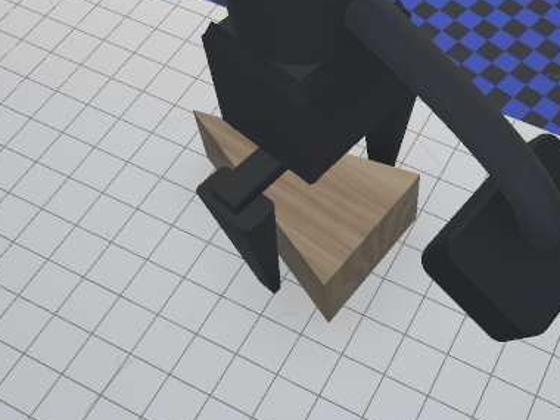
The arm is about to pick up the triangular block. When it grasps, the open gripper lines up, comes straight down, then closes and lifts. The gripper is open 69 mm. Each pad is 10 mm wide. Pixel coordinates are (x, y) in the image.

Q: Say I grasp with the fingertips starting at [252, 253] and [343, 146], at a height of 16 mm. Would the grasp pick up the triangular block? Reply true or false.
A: true
